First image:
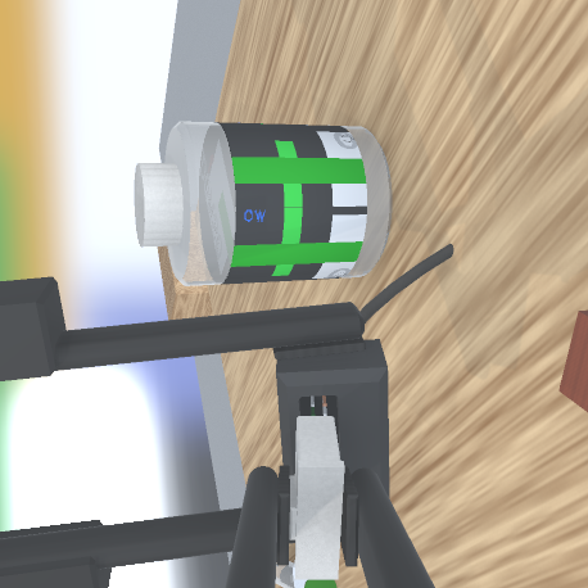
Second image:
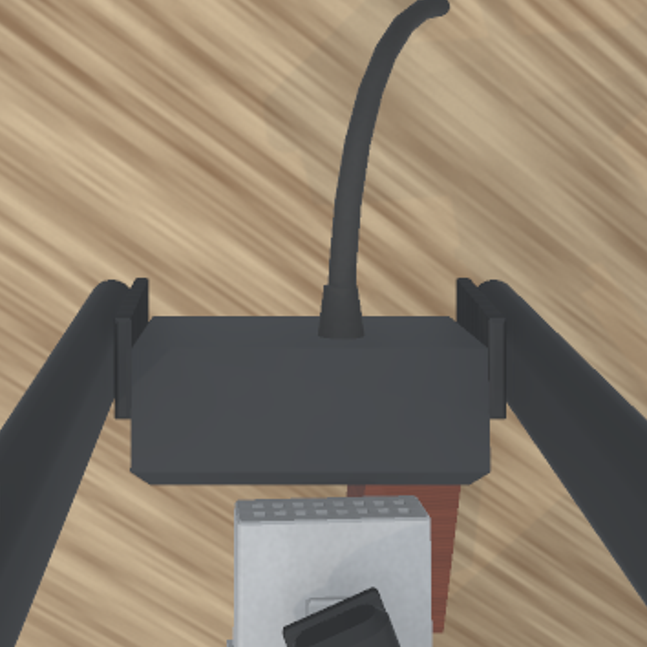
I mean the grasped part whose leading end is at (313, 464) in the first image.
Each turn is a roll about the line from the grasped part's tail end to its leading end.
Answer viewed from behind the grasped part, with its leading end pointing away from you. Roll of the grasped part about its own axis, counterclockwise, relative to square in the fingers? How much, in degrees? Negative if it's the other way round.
0
